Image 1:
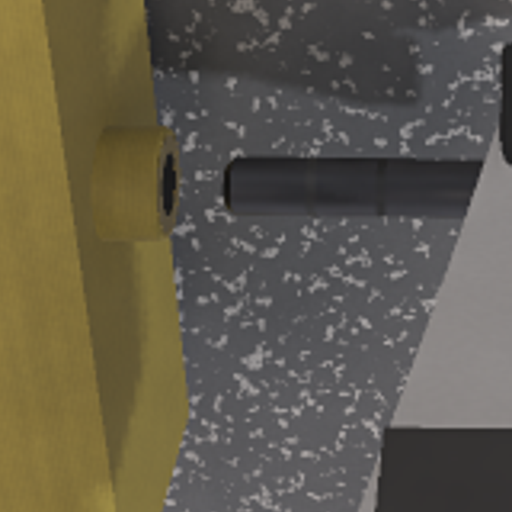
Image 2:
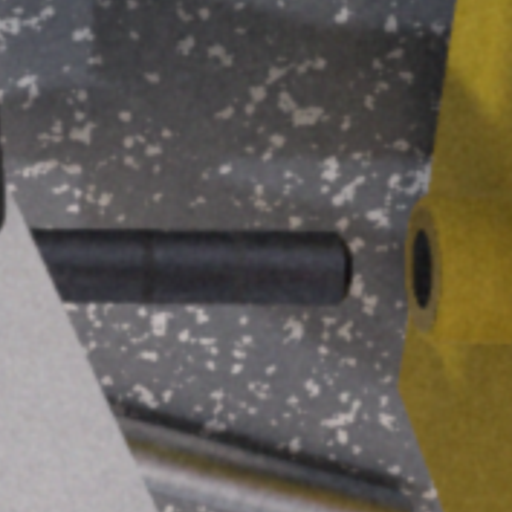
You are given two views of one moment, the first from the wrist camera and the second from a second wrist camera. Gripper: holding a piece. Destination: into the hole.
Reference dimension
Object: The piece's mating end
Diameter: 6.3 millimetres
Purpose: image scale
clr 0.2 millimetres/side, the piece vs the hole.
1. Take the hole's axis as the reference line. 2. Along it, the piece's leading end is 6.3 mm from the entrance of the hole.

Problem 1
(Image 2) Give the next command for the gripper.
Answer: It's lined up and straight, so guide it straight in.
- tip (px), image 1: [226, 185]
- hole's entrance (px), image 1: [168, 183]
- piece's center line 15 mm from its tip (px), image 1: [364, 187]
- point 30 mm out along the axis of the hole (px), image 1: [444, 187]
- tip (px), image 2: [346, 269]
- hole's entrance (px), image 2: [422, 268]
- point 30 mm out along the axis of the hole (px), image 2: [65, 264]
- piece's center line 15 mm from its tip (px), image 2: [168, 266]
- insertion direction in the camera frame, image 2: [1.00, 0.01, -0.03]
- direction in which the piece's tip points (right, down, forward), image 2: [1.00, 0.01, -0.03]
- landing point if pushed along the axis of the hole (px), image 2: [422, 270]
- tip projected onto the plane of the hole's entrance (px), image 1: [168, 184]
